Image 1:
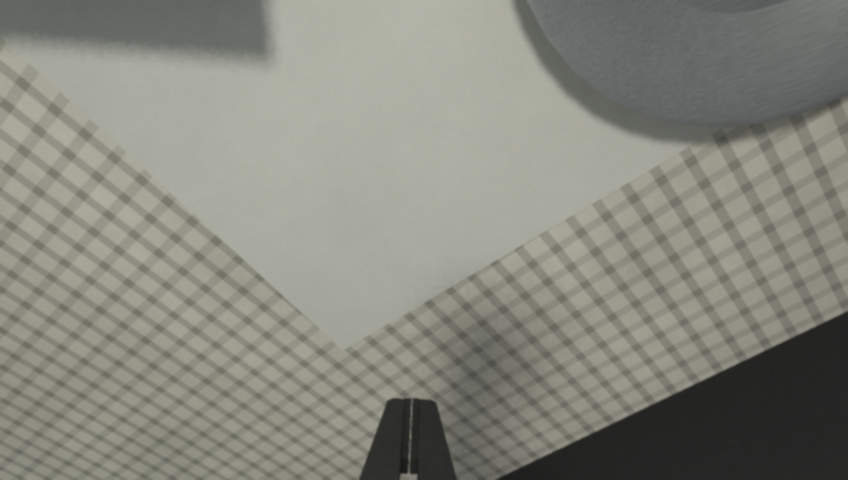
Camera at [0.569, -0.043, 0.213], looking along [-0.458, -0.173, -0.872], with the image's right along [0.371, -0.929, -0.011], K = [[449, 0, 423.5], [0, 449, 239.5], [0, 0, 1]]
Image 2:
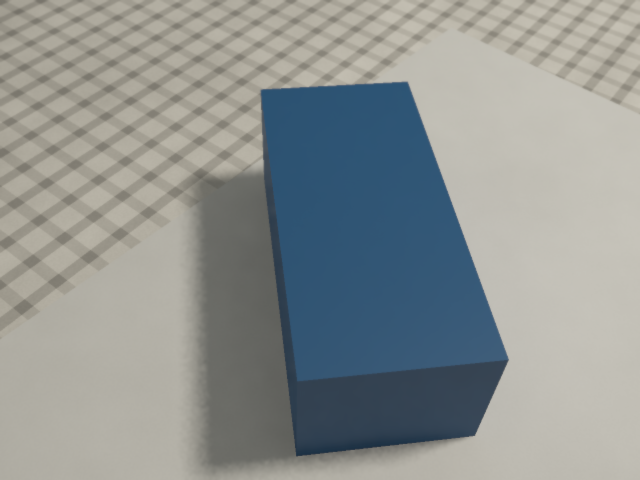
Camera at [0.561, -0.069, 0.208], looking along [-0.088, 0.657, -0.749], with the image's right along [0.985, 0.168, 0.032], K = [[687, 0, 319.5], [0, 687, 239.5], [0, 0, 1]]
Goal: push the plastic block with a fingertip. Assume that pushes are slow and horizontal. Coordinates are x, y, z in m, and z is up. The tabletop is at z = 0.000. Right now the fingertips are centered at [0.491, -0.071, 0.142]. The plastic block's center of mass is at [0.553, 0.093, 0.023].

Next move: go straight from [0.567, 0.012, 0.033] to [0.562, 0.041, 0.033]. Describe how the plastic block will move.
It slides along with almost no turn.

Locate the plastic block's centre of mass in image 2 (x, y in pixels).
[358, 247]
